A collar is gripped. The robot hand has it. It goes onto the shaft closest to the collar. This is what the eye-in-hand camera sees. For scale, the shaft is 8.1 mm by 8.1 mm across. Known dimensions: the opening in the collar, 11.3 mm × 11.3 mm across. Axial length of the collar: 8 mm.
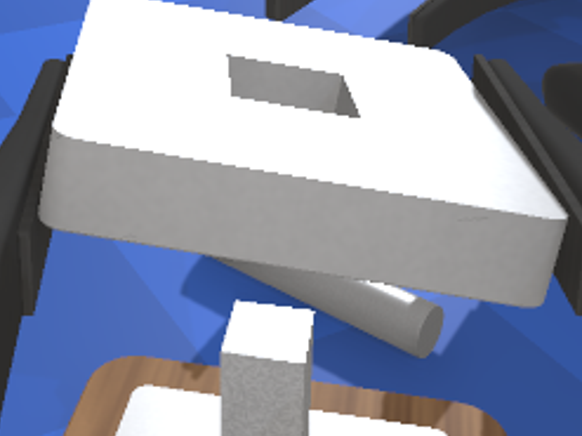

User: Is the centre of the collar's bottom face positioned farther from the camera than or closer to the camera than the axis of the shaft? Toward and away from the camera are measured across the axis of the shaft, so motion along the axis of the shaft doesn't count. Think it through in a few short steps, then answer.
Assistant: Lower end at (273, 161), shaft at (268, 330)
Gap along the axis ≈ 20.3 mm
Pushed straight on, it lands at (269, 347)
Its miss has a component of 16.6 px closer to the camera
Scale that way ≈ 6.63 px/mm
Offset = 16.6 / 6.63 = 2.5 mm
=> Closer
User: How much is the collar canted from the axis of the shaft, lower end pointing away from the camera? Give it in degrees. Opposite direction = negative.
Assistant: -6
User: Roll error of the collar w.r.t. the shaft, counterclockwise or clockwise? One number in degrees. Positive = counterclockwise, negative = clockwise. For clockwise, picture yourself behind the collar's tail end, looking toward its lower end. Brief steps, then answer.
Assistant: Across its lower end, its midline runs from (62, 125) to (480, 196)
Matched to the shaft, that would run from (72, 109) to (488, 217)
So it's rolled about 12° counterclockwise
=> 12
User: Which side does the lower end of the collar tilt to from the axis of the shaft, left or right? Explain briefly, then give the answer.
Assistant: Lower end at (273, 161)
10 mm back along its center line: (296, 59)
If it were straight, that would be at (276, 60)
The difference has a component of 20.1 px right
At about 11.32 px/mm, that's 20.1 / 11.32 = 1.8 mm
Its tail end leans asin(1.8 / 10) = 10° that way, so its lower end points left
=> Left
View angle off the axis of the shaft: 53°
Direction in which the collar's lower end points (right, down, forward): [-0.18, 0.96, 0.23]
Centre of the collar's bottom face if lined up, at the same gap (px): (272, 148)
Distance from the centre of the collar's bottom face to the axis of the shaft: 2.5 mm
